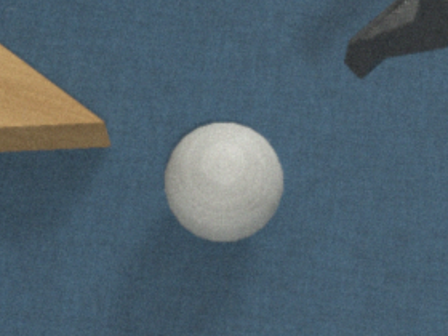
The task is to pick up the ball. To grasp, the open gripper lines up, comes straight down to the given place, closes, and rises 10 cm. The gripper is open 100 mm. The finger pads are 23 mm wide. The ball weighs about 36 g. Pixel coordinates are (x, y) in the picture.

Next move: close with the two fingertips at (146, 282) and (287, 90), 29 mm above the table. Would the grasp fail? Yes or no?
No
